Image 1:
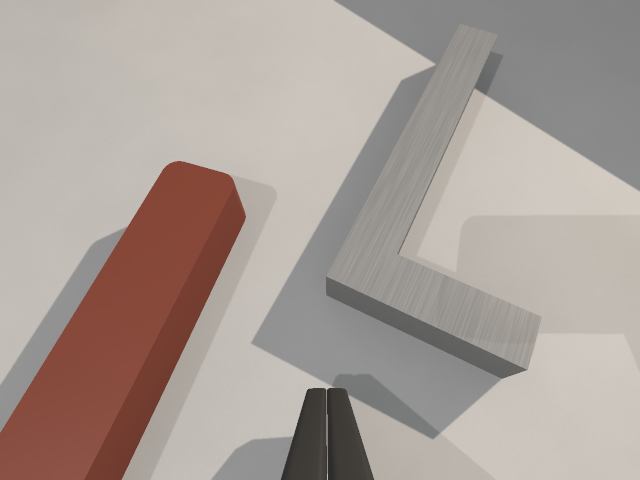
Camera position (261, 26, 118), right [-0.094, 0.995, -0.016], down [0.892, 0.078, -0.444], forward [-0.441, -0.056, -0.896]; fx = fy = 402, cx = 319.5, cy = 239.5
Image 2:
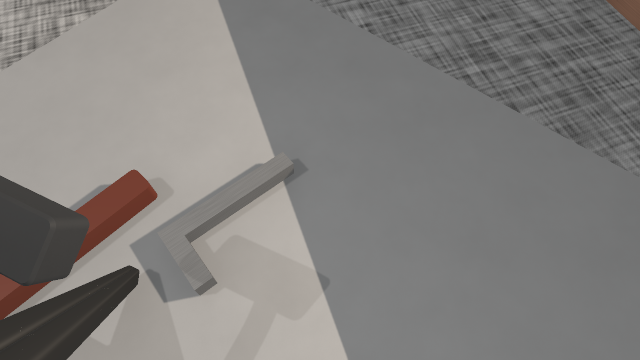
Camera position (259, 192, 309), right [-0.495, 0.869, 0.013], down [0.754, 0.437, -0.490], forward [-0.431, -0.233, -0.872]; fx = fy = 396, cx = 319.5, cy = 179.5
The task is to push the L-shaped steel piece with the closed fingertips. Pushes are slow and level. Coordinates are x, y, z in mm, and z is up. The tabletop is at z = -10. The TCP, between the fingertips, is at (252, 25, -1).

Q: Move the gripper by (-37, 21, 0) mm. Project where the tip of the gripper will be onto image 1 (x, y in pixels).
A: (405, 286)

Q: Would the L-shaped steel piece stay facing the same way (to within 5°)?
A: Yes

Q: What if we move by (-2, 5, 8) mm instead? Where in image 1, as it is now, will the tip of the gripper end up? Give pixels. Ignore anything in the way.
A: (345, 394)

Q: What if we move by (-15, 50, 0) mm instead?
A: (503, 365)
